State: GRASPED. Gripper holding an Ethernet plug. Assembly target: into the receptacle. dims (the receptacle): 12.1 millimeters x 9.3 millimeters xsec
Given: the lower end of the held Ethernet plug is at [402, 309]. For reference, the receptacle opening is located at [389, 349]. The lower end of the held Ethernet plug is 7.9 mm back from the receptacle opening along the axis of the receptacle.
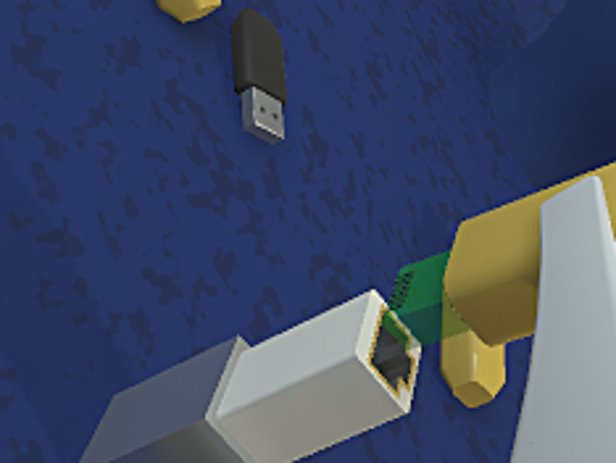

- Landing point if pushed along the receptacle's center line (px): [363, 327]
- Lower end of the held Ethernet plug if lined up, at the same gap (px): [427, 332]
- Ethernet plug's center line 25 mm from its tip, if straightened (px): [531, 249]
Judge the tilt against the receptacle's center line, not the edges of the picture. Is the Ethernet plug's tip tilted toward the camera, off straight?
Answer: No.
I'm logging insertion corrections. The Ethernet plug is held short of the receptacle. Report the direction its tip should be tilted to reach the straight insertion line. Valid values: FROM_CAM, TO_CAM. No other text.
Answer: TO_CAM
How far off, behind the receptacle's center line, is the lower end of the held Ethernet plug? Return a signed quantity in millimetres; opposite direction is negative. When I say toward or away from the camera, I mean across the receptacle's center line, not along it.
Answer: -5
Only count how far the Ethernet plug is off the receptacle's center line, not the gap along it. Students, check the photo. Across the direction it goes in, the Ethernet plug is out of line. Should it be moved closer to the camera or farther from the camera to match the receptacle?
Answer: Farther
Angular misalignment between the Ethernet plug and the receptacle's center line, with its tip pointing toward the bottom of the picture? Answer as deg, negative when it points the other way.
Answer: -4
